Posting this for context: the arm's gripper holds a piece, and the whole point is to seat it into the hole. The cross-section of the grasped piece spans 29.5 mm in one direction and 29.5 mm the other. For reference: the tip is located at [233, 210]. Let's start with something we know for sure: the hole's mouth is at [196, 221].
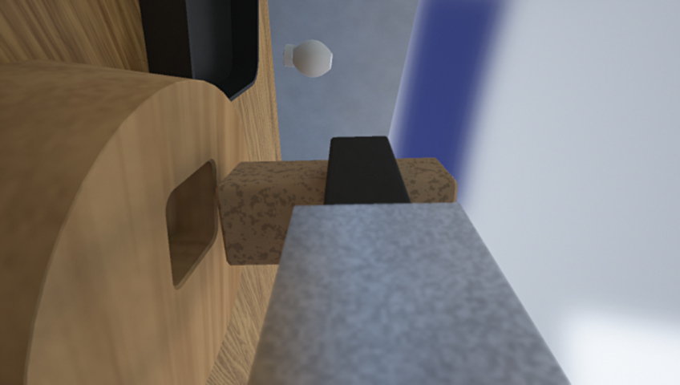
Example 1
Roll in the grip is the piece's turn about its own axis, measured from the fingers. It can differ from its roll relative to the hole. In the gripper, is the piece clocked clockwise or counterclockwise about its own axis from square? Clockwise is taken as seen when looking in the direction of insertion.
Clockwise
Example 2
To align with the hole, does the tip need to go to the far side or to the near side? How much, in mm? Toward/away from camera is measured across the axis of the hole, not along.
8 mm to the near side
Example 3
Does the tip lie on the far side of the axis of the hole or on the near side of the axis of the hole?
Far side
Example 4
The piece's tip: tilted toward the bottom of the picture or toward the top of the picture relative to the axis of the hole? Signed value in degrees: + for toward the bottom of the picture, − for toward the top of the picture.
+10
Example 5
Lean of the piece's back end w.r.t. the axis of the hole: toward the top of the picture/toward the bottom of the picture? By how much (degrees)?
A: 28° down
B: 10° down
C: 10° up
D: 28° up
C
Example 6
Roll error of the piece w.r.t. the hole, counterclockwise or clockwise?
Clockwise
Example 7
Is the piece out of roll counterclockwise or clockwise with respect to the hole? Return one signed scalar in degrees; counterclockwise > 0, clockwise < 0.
-5
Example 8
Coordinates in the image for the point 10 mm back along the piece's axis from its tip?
[260, 210]
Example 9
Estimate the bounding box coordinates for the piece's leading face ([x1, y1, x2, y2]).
[215, 164, 246, 263]
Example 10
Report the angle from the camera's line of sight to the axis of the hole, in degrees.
68
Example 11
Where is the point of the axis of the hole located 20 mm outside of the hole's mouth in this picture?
[254, 230]
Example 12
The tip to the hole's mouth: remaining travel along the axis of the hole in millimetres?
9 mm
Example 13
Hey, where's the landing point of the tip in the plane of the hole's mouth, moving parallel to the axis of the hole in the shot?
[208, 207]
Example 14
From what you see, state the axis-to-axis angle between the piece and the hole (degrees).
10
